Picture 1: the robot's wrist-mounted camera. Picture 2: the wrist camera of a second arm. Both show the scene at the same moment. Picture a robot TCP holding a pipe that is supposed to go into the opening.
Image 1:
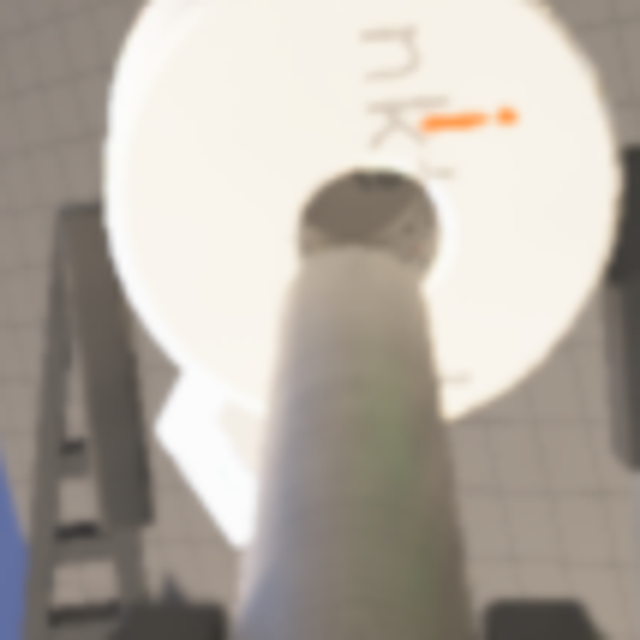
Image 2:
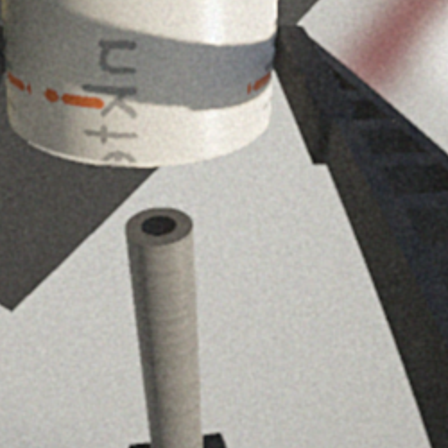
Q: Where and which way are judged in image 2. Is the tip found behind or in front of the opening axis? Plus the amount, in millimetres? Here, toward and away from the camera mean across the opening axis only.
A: In front, 1 mm

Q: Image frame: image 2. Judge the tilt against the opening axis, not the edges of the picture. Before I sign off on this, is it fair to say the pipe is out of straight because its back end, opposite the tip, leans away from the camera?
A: Yes

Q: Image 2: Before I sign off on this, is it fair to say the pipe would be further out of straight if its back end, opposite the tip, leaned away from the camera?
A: Yes
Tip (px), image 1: (353, 322)
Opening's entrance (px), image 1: (373, 237)
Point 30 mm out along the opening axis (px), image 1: (404, 327)
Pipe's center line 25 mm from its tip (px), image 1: (354, 394)
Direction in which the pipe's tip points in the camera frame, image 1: [-0.02, -0.42, 0.91]
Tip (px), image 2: (158, 225)
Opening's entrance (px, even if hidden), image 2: (138, 122)
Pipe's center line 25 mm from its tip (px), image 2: (165, 309)
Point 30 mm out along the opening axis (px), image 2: (138, 247)
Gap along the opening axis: 24 mm
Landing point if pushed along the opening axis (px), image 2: (160, 124)
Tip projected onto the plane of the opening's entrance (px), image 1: (333, 251)
